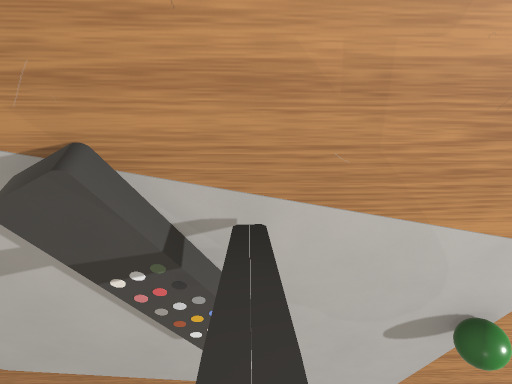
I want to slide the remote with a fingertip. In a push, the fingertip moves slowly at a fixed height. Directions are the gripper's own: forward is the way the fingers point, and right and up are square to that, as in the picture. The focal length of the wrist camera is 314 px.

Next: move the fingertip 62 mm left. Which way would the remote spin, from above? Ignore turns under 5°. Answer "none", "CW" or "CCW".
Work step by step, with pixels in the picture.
The push goes from [249, 227] to [111, 229].
In the picture, it goes mostly left.
The center of mass is at [168, 280].
The push's line passes above the center of mass.
Pushing left, above the center of mass, turns it counterclockwise.
Answer: CCW

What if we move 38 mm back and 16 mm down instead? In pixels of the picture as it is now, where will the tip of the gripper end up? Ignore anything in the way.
[250, 327]

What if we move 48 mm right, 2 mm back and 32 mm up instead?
[373, 171]

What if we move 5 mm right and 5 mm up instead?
[261, 219]

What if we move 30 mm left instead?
[182, 228]

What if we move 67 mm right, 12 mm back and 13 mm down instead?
[396, 264]

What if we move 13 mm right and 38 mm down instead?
[275, 275]
